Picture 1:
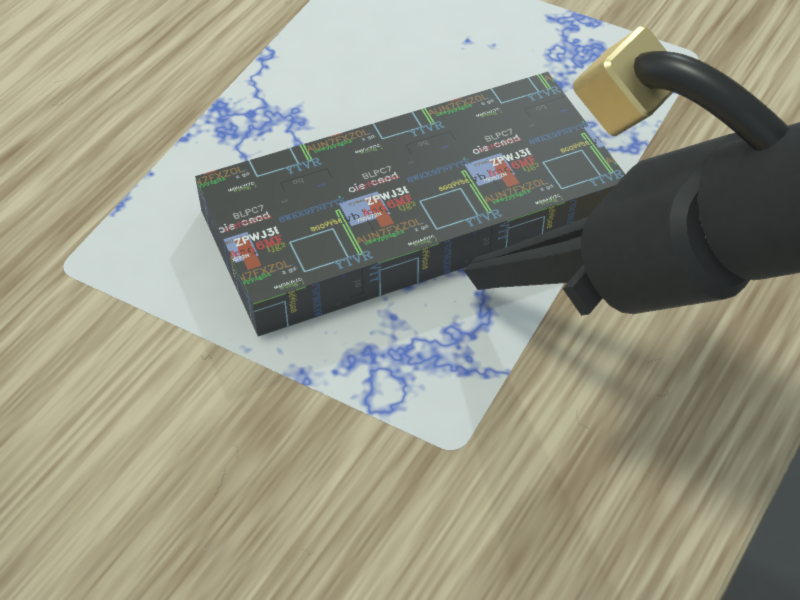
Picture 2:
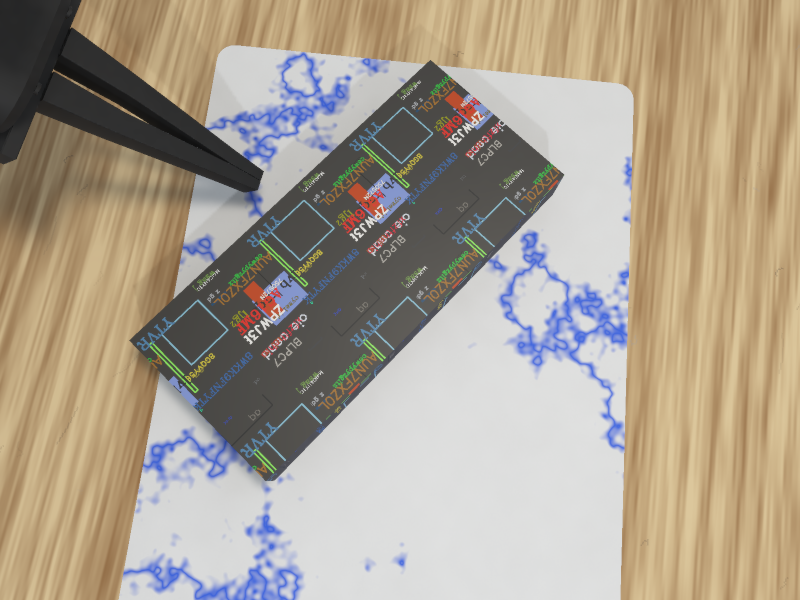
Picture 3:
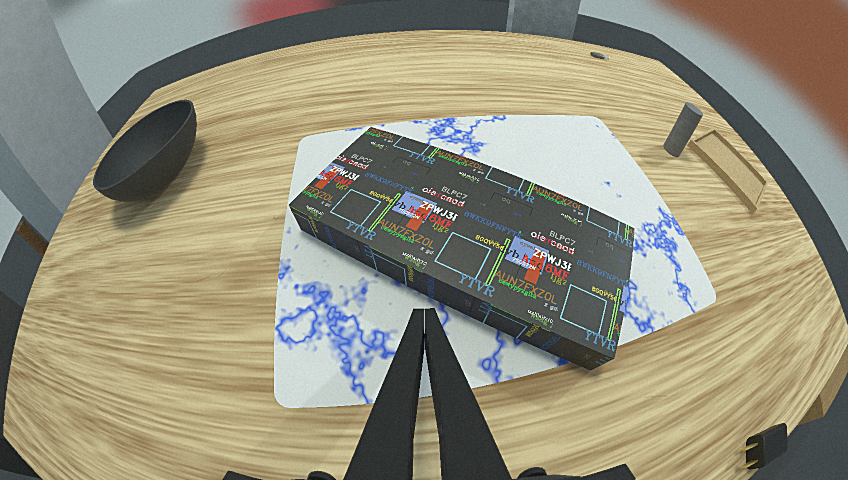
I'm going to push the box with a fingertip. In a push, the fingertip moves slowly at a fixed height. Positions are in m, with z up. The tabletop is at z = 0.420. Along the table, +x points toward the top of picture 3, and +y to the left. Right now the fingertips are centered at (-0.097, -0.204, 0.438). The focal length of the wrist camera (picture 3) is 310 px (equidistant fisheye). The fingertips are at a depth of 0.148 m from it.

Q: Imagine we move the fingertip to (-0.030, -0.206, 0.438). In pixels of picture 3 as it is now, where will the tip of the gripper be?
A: (428, 213)

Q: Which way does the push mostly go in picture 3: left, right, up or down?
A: up

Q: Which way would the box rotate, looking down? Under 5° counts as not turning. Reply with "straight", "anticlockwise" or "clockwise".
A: clockwise
